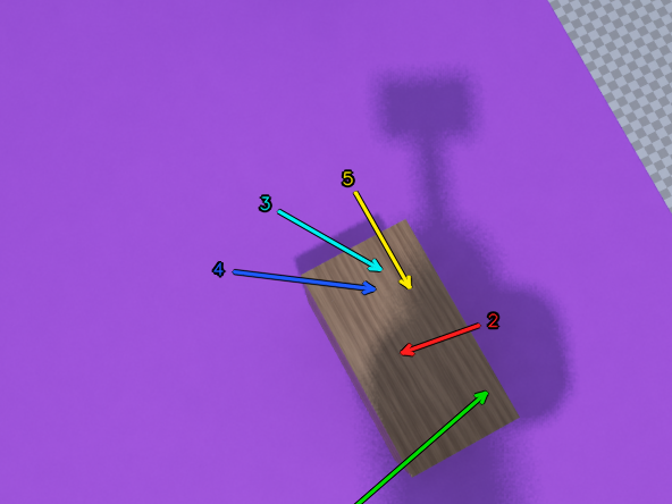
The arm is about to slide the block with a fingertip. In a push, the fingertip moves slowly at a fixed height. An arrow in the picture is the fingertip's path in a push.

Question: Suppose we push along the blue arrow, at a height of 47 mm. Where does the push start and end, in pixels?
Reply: From (234, 272) to (373, 289)

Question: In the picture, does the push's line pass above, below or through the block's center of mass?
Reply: Above it

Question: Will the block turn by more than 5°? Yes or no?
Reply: Yes
